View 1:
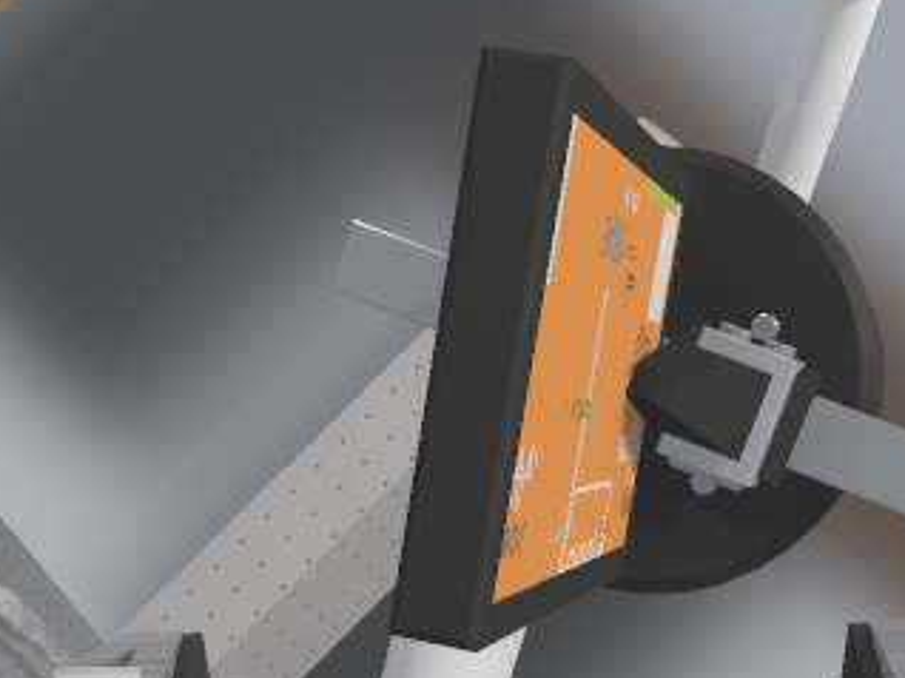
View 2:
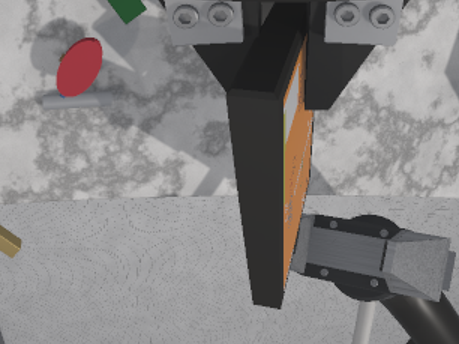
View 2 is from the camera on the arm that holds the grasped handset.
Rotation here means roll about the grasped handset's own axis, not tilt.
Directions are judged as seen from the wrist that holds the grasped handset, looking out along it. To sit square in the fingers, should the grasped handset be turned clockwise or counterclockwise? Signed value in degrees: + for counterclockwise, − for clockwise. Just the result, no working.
+11
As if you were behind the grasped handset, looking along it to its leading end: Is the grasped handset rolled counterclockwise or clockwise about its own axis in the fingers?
Clockwise
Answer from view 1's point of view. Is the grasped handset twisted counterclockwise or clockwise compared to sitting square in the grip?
Counterclockwise
